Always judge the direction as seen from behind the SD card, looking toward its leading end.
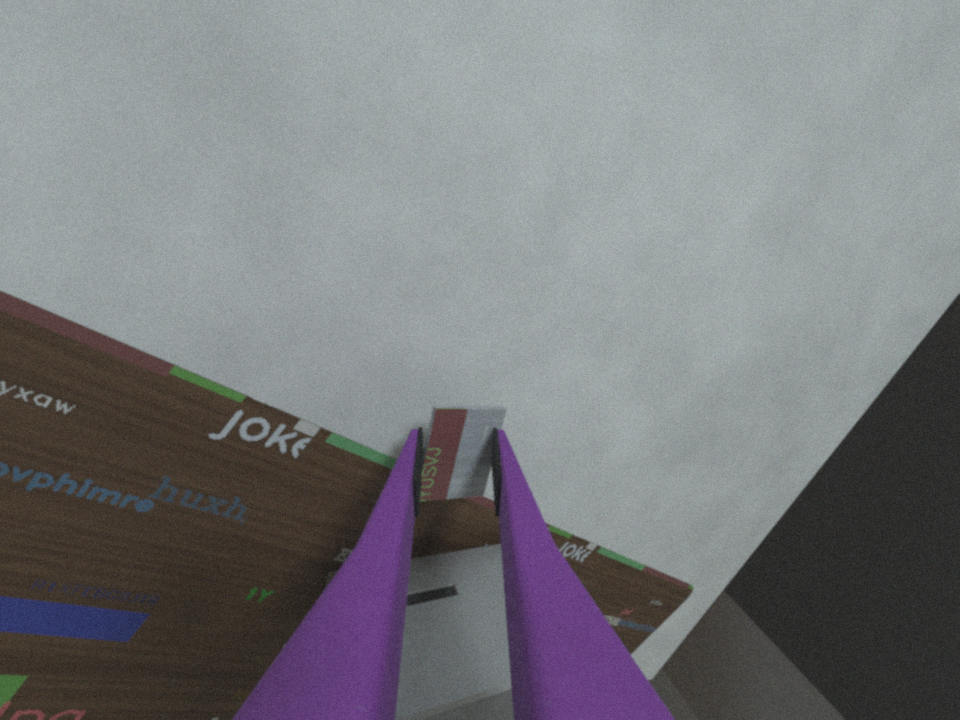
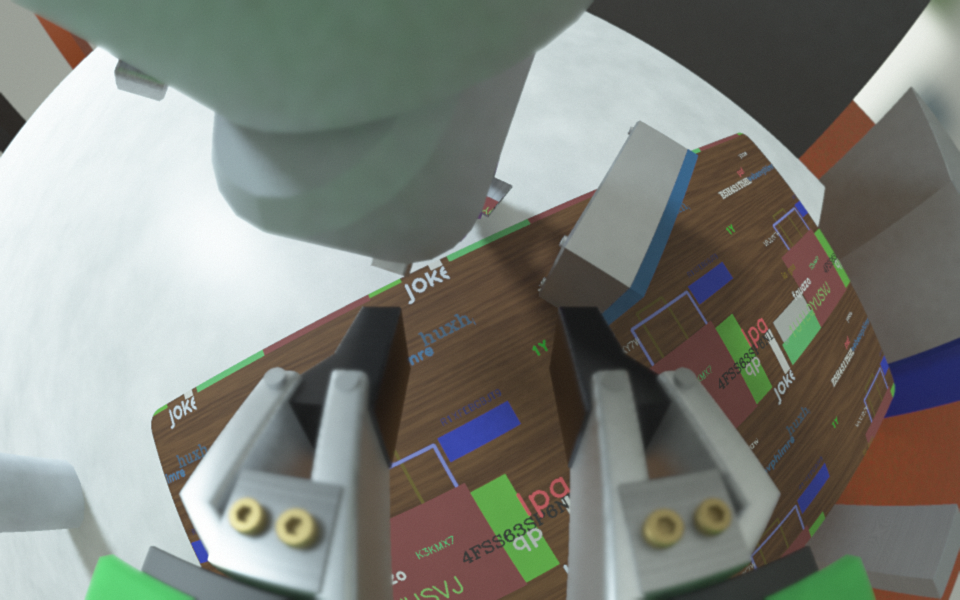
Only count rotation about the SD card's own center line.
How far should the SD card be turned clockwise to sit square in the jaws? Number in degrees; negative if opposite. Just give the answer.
24.2

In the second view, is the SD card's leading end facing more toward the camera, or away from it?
toward
